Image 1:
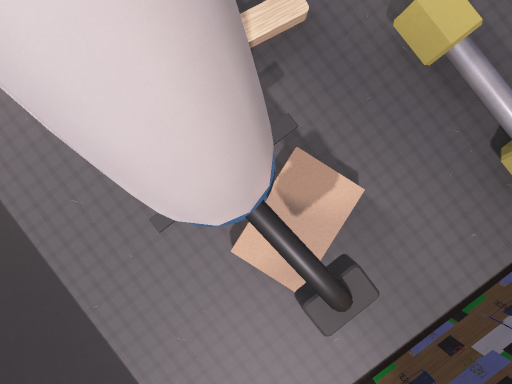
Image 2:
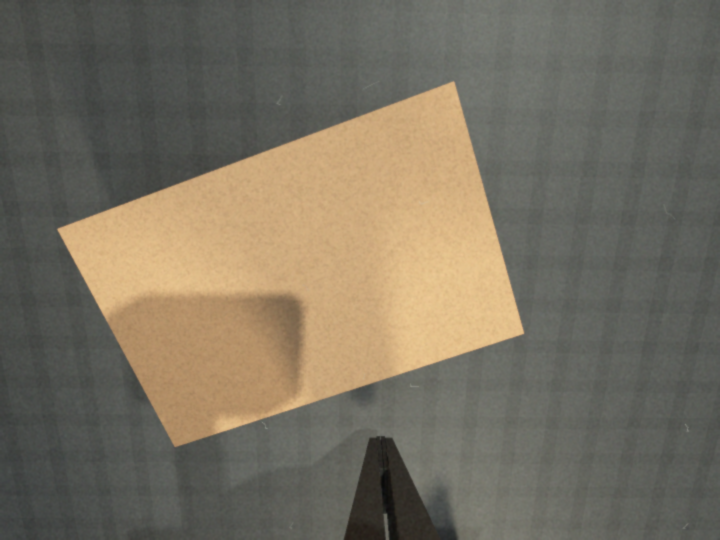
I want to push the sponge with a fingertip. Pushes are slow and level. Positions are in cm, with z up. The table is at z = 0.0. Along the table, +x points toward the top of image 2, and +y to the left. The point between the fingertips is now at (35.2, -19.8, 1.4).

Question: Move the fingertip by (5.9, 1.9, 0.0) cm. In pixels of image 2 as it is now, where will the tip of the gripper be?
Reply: (319, 291)

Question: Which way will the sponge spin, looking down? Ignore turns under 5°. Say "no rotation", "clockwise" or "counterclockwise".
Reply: no rotation

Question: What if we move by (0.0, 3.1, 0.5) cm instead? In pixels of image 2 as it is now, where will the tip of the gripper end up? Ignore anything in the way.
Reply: (286, 466)

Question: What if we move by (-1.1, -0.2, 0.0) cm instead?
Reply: (386, 484)

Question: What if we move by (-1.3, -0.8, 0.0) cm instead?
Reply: (403, 487)

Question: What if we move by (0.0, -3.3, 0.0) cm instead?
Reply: (475, 455)
